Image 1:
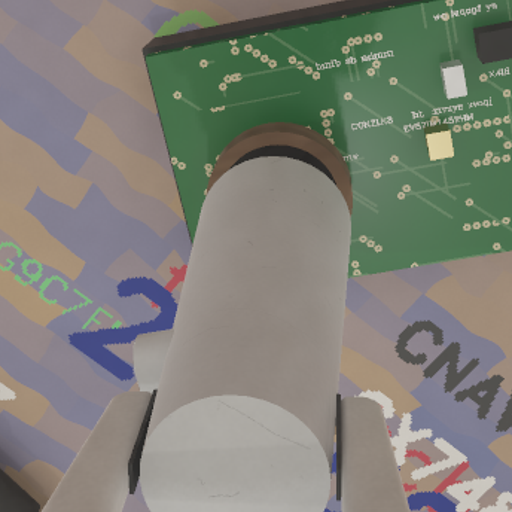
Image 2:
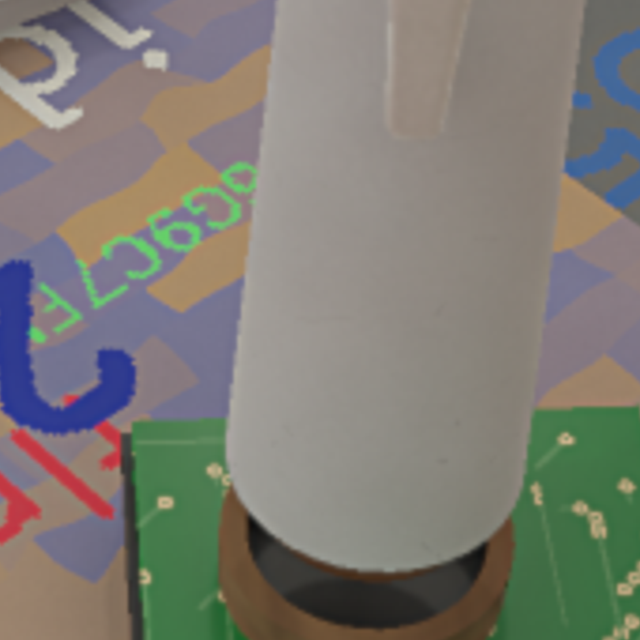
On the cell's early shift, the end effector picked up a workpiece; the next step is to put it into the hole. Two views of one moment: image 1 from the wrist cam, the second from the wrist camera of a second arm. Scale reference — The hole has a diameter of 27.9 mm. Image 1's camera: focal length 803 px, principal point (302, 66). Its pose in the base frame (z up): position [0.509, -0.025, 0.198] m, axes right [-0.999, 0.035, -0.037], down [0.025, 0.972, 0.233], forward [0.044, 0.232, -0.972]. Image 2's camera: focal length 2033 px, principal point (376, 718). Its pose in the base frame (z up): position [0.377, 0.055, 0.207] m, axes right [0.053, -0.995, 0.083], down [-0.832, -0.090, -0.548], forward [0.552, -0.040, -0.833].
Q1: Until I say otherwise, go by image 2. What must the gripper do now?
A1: It's lined up and straight, so slide it straight in.
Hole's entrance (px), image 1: (279, 201)
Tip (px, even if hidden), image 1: (277, 215)
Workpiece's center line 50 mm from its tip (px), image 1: (256, 344)
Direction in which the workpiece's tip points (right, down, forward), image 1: [0.04, -0.24, 0.97]
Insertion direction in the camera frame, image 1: [0.04, -0.23, 0.97]
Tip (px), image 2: (371, 489)
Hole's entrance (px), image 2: (367, 531)
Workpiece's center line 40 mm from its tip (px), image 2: (404, 219)
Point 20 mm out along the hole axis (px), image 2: (382, 413)
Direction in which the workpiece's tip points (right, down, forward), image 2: [-0.08, 0.55, 0.83]
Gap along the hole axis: 7.4 mm
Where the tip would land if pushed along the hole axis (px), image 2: (366, 530)
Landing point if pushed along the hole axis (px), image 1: (279, 202)
